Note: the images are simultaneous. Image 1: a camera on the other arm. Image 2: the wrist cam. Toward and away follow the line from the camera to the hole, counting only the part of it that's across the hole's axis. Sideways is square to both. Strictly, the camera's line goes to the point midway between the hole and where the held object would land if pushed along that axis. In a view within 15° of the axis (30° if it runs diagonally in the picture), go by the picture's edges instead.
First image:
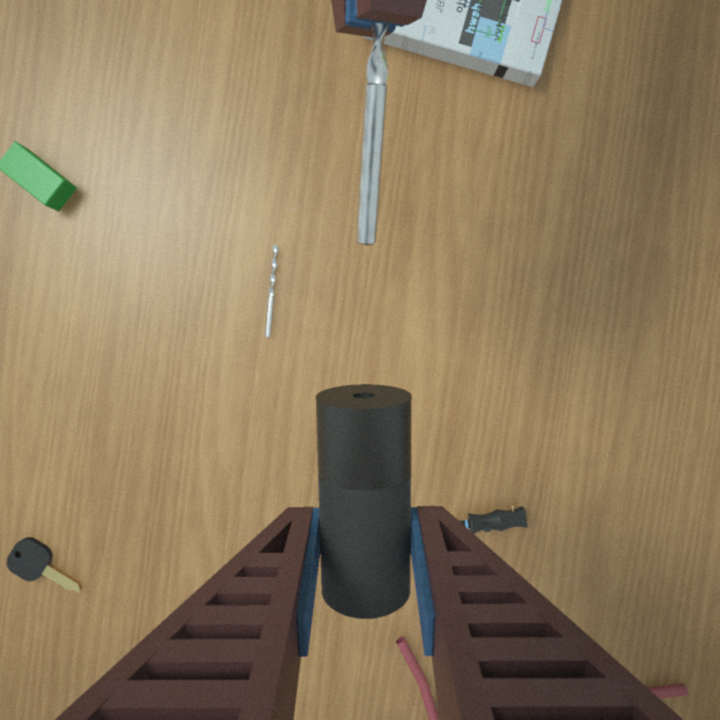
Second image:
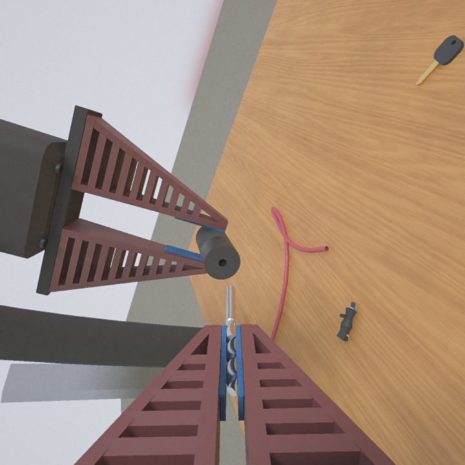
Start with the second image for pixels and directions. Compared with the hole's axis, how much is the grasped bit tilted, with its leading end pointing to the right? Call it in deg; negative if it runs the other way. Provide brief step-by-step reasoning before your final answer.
Leading end at (230, 288)
50 mm back along its center line: (231, 390)
If it were straight, that would be at (274, 384)
The difference has a component of 40.9 px to the left
At about 4.33 px/mm, that's 40.9 / 4.33 = 9.4 mm
Its back end leans asin(9.4 / 50) = 11° that way, so its leading end points to the right
Answer: 11
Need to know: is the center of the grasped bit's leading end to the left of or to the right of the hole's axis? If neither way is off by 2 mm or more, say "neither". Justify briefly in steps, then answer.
Leading end at (230, 288), hole at (222, 262)
Gap along the axis ≈ 25.2 mm
Pushed straight in, it lands at (219, 263)
Its miss has a component of 3.4 px to the left
Scale that way ≈ 2.25 px/mm
Offset = 3.4 / 2.25 = 1.5 mm
Answer: neither
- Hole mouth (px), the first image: (363, 395)
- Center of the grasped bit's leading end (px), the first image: (365, 243)
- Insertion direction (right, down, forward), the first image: [0.01, 0.98, 0.19]
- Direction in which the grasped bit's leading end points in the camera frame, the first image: [-0.06, 0.93, 0.37]
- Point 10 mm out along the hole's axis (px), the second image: (226, 271)
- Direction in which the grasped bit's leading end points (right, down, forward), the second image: [-0.01, -0.31, 0.95]
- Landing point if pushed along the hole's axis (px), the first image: (367, 397)
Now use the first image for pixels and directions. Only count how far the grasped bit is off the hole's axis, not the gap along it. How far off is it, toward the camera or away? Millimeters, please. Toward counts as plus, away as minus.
+1.4 mm
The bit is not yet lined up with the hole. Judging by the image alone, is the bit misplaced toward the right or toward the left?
Toward the right
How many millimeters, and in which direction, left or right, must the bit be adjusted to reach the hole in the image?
0.6 mm, left
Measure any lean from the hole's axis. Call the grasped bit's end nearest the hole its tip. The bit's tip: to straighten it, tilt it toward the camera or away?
Toward, by 11°.
